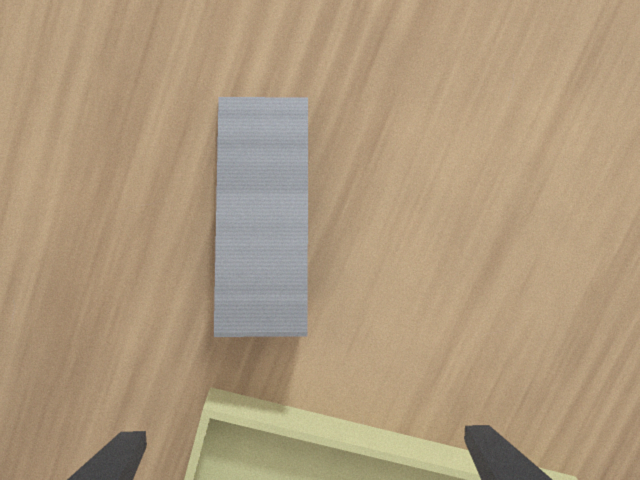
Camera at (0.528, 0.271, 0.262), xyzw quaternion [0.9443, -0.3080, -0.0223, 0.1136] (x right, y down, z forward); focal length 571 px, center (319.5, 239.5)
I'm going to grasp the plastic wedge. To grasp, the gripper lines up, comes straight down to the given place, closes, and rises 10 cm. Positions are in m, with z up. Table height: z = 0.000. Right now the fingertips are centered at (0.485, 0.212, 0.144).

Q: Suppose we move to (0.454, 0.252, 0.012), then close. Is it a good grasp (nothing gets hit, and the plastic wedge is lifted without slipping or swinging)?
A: No
